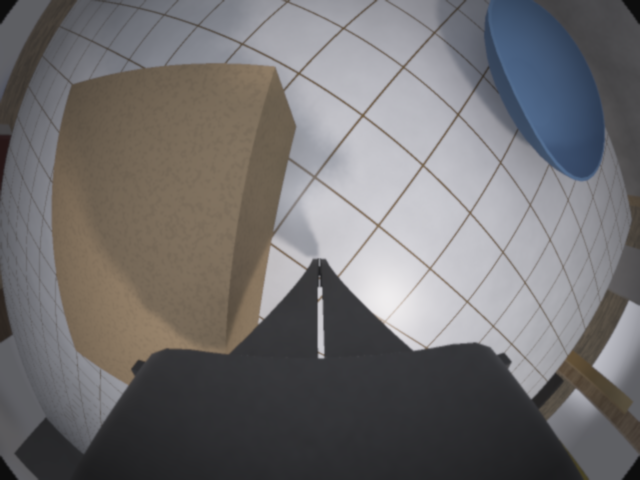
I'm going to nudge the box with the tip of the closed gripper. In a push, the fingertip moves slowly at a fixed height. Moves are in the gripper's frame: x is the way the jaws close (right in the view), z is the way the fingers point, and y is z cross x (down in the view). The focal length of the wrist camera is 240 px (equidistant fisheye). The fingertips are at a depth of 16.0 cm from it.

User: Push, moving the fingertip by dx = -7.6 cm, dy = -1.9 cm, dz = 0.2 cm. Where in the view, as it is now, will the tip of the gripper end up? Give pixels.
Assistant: (210, 238)

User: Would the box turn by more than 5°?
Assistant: No
